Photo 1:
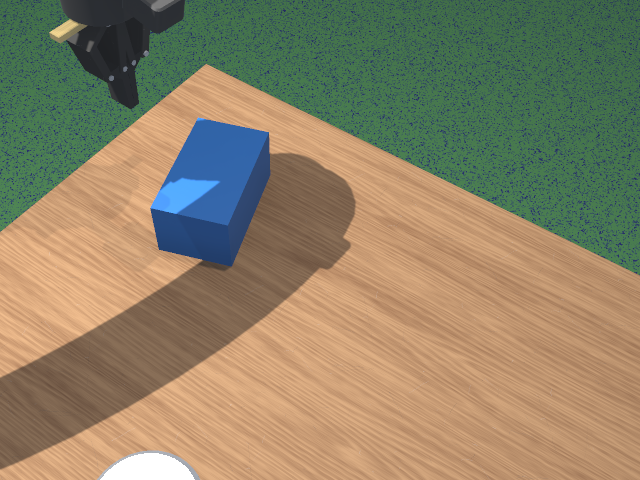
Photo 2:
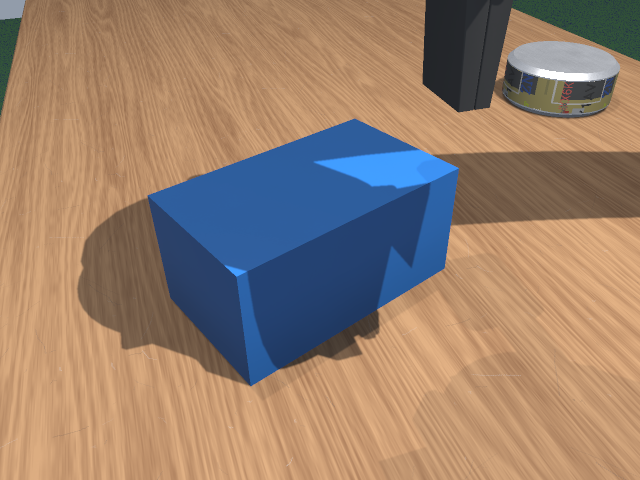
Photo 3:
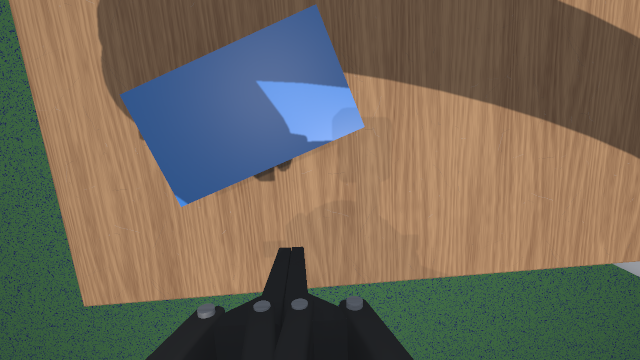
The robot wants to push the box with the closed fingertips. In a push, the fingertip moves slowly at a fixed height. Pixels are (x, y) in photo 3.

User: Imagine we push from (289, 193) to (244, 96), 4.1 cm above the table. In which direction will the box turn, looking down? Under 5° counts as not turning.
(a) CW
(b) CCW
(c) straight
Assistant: c
